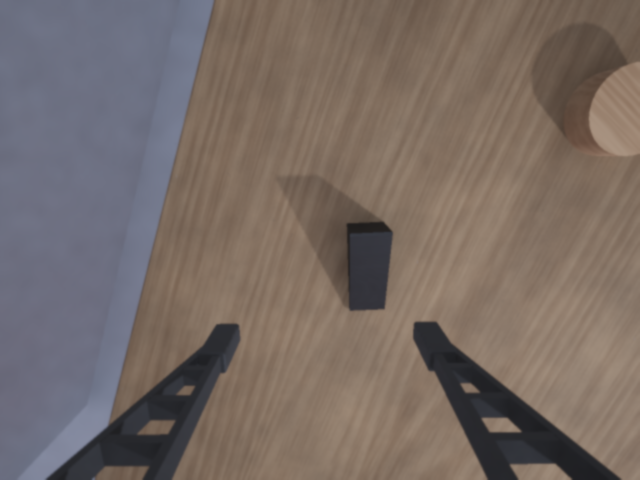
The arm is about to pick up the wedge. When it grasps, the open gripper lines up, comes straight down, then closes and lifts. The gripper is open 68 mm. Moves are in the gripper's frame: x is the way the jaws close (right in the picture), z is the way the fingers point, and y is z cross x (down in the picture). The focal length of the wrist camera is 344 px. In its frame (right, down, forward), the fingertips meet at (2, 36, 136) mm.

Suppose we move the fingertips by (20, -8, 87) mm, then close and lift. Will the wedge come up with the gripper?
No
